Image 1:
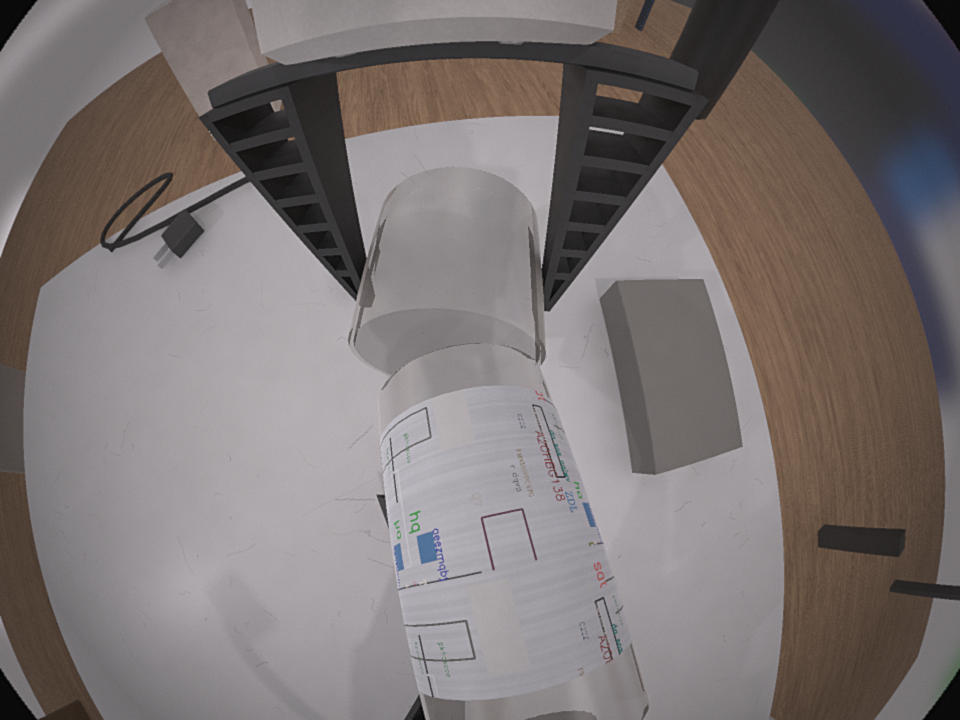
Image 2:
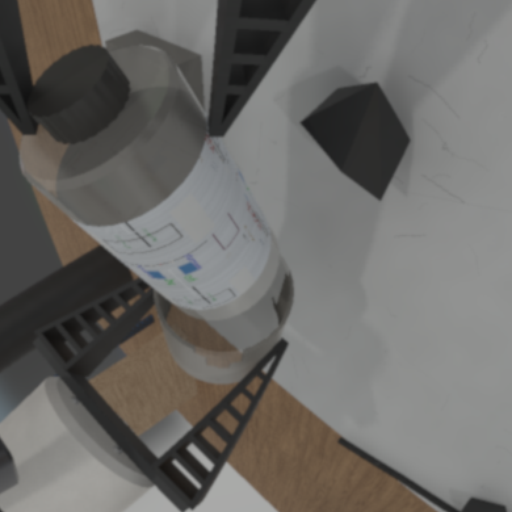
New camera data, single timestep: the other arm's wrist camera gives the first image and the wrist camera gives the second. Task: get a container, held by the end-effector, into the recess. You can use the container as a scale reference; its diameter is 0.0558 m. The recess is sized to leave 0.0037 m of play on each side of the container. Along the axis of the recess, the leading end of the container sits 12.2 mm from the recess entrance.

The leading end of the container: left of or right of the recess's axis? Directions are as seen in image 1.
right

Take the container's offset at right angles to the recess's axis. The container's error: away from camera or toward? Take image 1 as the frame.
Away from the camera.

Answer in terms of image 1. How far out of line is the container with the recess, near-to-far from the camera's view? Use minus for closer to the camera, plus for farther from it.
+3 mm

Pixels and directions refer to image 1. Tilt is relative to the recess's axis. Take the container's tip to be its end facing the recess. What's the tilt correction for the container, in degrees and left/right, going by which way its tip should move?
13° right

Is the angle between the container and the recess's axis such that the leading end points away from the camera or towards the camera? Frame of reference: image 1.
away

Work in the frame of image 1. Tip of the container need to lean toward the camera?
Yes
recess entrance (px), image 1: (446, 356)
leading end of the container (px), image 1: (461, 395)
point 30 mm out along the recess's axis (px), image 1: (439, 444)
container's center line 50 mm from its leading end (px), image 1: (495, 543)
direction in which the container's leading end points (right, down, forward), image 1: [-0.21, -0.77, 0.60]
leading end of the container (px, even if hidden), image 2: (221, 264)
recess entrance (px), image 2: (223, 288)
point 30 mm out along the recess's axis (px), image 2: (224, 258)
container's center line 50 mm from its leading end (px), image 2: (174, 208)
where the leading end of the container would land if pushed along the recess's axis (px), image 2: (221, 275)
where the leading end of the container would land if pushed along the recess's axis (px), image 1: (463, 361)
